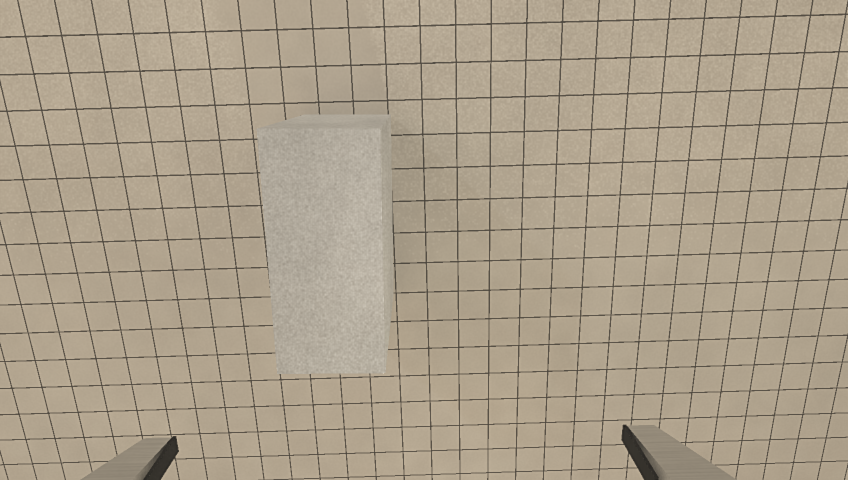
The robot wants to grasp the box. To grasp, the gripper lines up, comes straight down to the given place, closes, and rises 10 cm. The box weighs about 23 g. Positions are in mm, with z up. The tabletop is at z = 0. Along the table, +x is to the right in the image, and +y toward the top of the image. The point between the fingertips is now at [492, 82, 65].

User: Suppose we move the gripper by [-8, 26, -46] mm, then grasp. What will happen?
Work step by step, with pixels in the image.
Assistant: Open fingertips: [203, 277] and [551, 268]
Their height above the table: 19 mm
Way in: clear.
The fingers overlap it by 37 mm from their tips.
Width at the pads: 27 mm
Once gripped, the pads press on it about 5° from head-on.
Weight: about 23 g
Center of mass: [340, 229], 17 mm horizontally from the middle of where it's gripped
The pads can hold that.
Answer: It's held firmly, and lifts cleanly.

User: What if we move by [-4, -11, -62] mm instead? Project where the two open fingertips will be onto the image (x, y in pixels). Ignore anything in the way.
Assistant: [242, 360] and [545, 352]
